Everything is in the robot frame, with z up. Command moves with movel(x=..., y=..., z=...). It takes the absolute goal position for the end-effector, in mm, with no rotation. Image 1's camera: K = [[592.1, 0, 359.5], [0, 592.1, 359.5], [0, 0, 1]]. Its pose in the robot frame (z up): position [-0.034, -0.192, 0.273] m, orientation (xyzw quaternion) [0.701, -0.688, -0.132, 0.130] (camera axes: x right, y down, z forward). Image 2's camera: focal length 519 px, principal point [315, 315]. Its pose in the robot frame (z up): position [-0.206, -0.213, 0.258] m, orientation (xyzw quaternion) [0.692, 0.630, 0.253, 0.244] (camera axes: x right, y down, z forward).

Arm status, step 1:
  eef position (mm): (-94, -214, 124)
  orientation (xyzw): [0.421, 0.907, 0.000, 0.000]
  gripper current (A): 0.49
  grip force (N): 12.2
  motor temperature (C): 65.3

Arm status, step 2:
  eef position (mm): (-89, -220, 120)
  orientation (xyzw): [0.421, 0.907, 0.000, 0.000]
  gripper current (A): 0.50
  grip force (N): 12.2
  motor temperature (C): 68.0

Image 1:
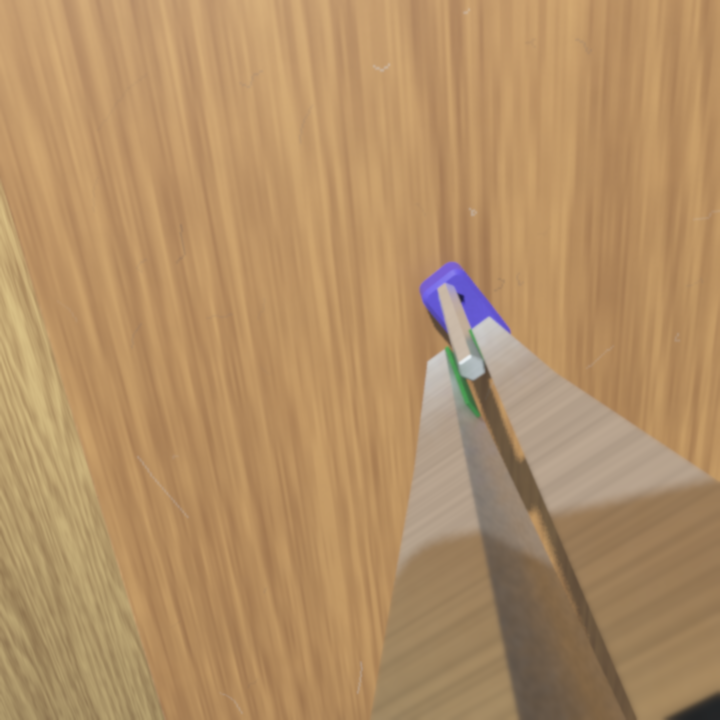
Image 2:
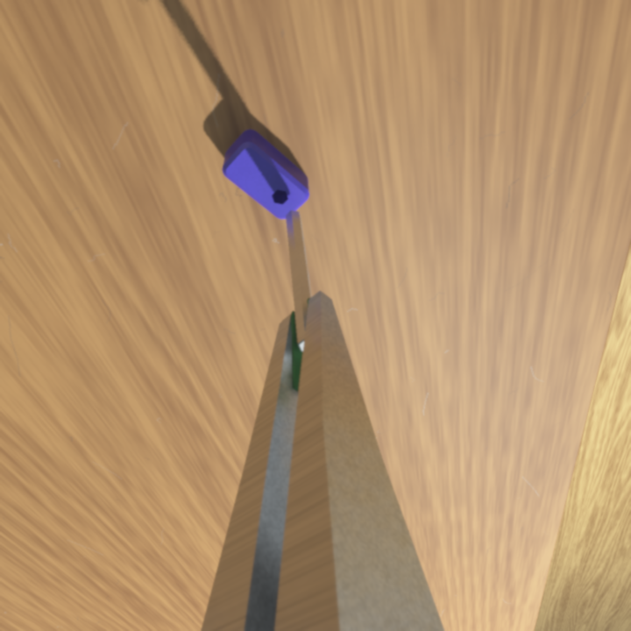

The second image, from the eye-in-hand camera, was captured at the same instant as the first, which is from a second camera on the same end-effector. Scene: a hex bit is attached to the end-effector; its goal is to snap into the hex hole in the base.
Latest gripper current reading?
0.50 A

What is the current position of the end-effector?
(-89, -220, 120)

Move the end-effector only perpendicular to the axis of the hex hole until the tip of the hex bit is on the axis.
movel(x=-95, y=-225, z=120)
